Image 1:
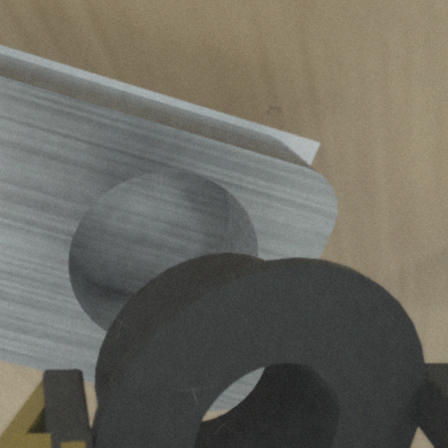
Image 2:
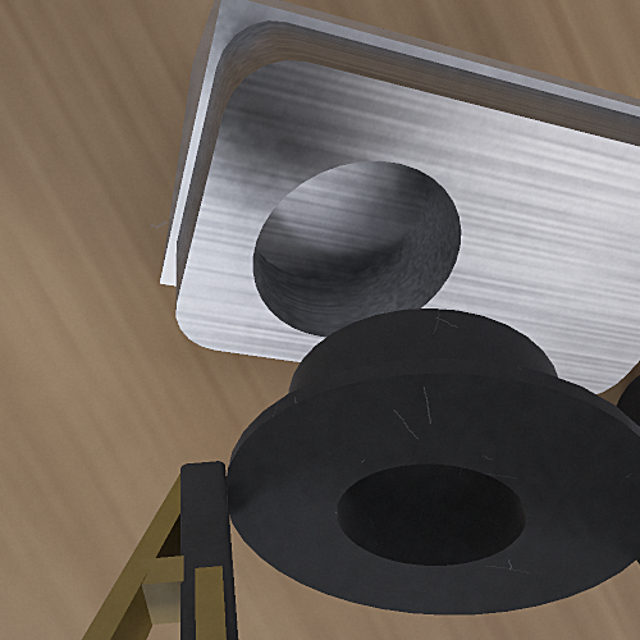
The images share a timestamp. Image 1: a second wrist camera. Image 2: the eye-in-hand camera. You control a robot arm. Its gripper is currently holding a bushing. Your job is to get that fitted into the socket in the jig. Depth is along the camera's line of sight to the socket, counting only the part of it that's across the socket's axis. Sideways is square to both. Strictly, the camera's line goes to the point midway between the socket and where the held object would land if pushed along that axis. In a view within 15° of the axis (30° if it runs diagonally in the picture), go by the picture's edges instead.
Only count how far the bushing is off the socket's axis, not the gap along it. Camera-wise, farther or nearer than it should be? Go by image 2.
Farther
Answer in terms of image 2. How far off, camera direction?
1.2 mm too far from the camera.
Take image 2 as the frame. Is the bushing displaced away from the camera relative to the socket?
Yes
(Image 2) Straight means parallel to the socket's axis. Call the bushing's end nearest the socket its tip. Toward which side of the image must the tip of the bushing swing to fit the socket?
Left
